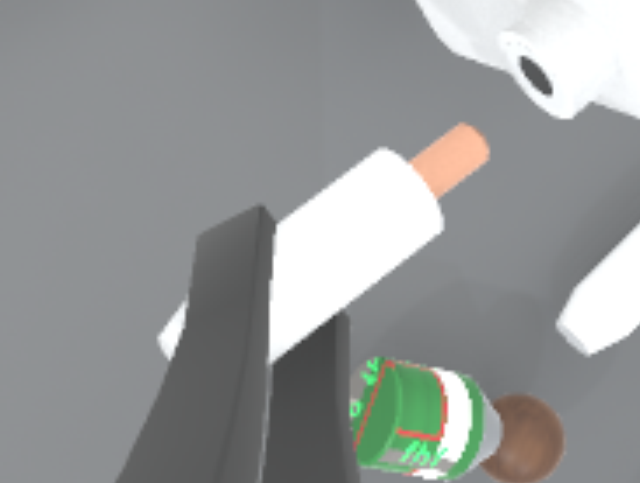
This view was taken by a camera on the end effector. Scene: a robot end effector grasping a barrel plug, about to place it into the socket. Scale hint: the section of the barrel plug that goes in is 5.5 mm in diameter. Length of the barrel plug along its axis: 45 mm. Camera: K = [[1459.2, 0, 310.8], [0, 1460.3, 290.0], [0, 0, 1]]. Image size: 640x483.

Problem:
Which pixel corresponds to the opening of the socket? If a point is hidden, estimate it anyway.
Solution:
(535, 75)
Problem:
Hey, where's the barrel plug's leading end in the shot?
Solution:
(477, 138)
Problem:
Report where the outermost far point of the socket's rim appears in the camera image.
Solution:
(529, 81)
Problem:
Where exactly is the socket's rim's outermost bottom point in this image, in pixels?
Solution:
(552, 95)
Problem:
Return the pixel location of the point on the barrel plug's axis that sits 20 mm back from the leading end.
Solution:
(349, 236)
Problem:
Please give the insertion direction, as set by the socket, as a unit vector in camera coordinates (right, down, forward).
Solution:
[0.76, -0.64, 0.14]
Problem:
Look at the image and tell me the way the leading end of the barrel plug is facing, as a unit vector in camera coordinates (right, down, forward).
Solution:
[0.77, -0.59, 0.26]
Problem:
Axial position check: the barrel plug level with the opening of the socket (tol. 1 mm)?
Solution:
No
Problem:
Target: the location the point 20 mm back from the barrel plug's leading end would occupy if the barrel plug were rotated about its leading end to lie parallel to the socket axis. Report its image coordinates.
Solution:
(350, 245)
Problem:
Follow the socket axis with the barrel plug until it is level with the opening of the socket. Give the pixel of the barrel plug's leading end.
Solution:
(544, 82)
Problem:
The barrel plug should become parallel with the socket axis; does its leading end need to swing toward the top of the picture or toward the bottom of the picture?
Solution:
Up
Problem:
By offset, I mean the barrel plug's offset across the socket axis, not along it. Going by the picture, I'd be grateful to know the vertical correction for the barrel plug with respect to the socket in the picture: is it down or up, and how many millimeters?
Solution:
Up, 1.3 mm
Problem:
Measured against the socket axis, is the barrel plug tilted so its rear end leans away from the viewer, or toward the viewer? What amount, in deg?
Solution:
7° toward
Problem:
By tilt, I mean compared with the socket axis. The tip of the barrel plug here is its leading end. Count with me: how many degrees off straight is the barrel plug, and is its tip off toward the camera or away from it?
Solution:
7 degrees, away from the camera.
